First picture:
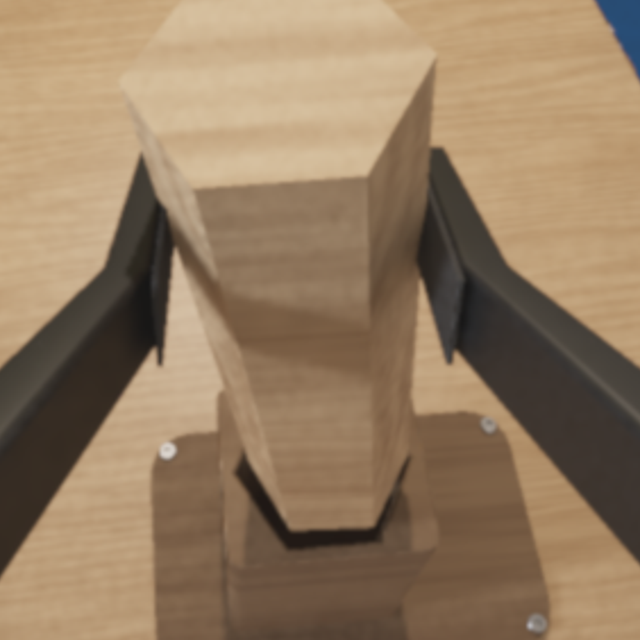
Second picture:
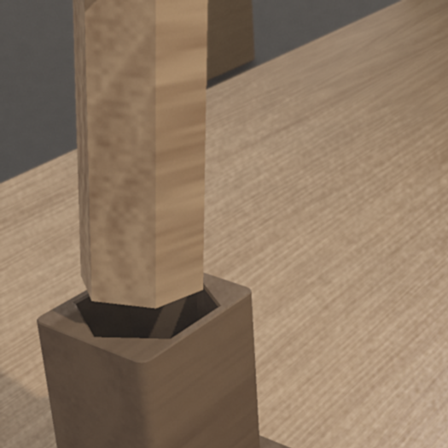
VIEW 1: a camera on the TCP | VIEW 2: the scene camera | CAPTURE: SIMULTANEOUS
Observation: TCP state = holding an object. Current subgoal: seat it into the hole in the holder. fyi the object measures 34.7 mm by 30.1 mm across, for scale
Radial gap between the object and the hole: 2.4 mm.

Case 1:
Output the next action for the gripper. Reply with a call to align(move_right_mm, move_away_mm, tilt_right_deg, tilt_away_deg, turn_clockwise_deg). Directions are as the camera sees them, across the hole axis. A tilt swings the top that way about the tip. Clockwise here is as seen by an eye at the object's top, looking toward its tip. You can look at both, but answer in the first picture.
align(-0.6, 0.5, 7, 2, -5)
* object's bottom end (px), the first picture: (327, 457)
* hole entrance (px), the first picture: (323, 465)
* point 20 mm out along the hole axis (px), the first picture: (330, 433)
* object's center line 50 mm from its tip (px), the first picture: (315, 365)
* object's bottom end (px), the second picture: (141, 282)
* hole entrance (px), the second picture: (147, 303)
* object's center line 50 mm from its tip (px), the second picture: (140, 108)
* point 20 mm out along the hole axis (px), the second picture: (140, 240)
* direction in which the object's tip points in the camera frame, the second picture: [-0.09, 0.93, 0.36]
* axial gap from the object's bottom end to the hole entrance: 7 mm
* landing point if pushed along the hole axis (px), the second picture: (144, 303)
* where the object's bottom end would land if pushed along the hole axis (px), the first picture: (325, 468)
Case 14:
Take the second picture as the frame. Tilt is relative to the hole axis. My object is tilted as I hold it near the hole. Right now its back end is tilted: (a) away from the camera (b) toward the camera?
a
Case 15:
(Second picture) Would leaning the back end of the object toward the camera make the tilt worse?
No
